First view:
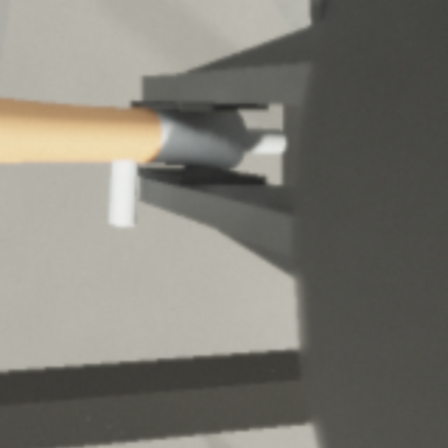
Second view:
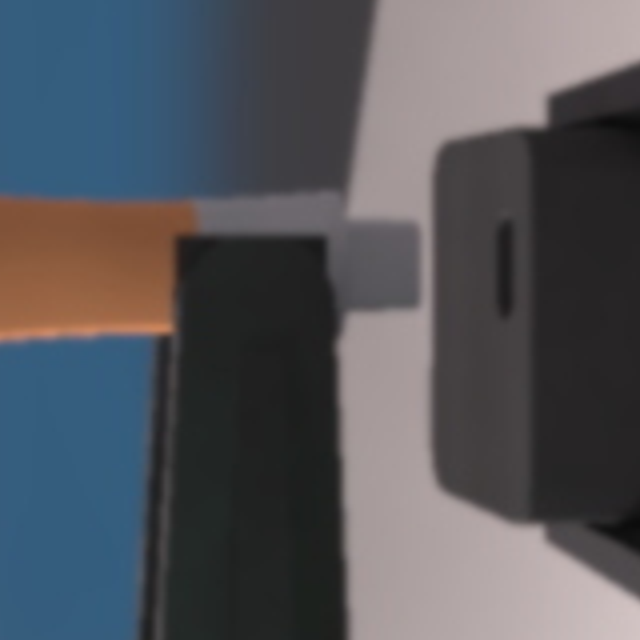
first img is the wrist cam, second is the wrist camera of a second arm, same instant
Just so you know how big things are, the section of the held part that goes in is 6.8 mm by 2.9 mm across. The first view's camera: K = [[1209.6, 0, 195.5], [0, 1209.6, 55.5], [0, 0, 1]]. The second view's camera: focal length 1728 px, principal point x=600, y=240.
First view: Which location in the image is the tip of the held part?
x=273, y=140
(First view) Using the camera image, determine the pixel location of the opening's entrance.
x=317, y=115
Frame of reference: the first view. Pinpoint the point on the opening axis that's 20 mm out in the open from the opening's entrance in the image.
x=166, y=111
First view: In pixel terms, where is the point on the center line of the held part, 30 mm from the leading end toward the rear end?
x=35, y=131
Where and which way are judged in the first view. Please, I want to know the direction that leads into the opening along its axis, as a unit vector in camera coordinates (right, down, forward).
[0.93, 0.04, 0.36]
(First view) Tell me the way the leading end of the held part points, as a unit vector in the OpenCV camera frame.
[0.93, 0.06, 0.37]
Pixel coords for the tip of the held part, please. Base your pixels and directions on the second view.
x=416, y=265
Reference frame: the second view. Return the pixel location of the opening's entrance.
x=505, y=266
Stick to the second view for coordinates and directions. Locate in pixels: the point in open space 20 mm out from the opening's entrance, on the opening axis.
x=230, y=266
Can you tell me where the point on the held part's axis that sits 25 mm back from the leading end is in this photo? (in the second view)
x=63, y=267
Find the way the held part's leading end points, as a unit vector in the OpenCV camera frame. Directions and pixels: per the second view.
[0.92, 0.00, 0.39]
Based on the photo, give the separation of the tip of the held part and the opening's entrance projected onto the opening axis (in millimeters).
5.8 mm
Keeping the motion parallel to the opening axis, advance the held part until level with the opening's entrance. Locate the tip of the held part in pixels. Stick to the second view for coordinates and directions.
x=491, y=265
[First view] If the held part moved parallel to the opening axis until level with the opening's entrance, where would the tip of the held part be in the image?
x=316, y=141
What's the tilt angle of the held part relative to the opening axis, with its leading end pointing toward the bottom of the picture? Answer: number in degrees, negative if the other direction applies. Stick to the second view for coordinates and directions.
-0.3
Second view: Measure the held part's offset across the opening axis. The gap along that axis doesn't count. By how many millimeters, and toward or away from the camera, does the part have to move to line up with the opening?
3.2 mm toward the camera.
